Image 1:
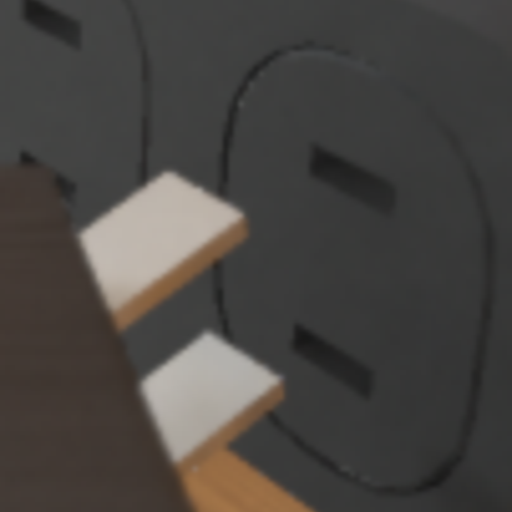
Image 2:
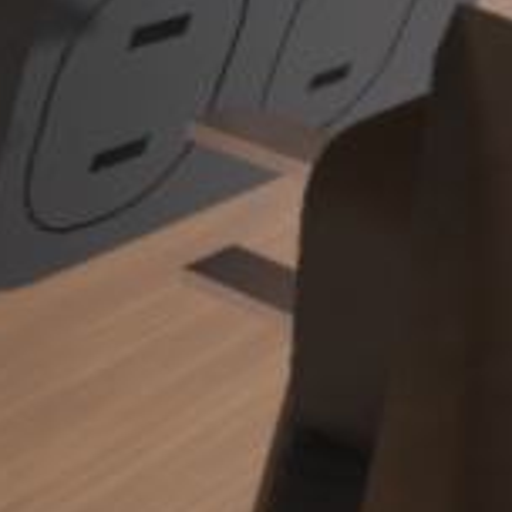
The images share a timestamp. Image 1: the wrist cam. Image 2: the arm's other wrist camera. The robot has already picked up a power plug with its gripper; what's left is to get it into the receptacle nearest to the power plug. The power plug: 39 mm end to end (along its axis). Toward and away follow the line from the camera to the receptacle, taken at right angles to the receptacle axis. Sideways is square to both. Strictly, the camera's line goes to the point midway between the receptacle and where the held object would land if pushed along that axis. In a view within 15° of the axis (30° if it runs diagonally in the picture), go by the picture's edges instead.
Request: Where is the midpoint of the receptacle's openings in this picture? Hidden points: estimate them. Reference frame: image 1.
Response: (341, 272)

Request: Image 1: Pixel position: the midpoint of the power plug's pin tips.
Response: (231, 282)

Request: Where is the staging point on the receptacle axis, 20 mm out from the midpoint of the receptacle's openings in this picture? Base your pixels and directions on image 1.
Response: (83, 370)

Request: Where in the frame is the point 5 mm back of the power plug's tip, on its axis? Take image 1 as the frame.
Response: (167, 331)

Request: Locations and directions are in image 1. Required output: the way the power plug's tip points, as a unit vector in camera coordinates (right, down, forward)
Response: [0.78, -0.51, 0.36]

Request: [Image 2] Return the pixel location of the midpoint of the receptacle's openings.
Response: (139, 94)

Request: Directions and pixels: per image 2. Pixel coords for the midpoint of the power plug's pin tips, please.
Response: (207, 191)

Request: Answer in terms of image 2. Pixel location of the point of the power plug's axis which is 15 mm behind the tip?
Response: (359, 251)

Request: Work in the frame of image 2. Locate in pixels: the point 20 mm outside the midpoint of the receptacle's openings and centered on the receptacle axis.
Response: (317, 237)

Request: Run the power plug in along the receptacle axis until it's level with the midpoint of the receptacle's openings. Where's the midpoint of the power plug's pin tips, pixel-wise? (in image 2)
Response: (124, 122)

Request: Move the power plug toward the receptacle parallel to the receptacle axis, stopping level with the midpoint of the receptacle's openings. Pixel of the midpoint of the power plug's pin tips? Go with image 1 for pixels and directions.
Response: (354, 237)

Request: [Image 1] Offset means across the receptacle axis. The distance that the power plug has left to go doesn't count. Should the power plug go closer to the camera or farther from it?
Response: Farther

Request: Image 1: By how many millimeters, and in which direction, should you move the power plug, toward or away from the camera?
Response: 2.3 mm away from the camera

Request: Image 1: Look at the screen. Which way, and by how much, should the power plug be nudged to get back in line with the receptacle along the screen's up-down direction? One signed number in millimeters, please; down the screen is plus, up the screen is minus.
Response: +1.7 mm

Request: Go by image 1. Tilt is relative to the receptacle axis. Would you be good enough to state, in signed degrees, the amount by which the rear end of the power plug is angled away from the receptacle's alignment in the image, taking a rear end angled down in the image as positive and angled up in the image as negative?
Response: +15°

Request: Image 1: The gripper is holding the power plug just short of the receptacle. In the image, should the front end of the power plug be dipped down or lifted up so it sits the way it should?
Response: down

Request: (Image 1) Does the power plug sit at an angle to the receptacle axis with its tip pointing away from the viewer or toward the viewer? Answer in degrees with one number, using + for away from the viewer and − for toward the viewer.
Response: -11

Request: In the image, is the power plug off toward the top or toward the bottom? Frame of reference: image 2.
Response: Bottom
